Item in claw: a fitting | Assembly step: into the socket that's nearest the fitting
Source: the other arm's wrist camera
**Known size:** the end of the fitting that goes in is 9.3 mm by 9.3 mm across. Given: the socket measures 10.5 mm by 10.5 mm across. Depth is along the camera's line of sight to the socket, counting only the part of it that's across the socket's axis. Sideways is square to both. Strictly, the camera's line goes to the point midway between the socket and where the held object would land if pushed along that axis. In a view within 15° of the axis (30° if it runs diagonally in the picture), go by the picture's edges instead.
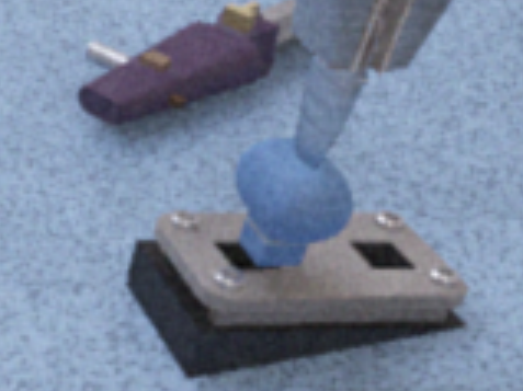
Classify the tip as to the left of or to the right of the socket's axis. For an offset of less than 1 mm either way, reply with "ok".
Right
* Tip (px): (268, 253)
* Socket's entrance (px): (246, 255)
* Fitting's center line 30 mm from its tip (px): (322, 112)
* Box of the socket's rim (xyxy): [212, 241, 281, 270]
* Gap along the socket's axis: 4.5 mm
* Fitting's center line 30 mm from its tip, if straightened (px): (322, 112)
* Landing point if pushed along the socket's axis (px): (261, 272)
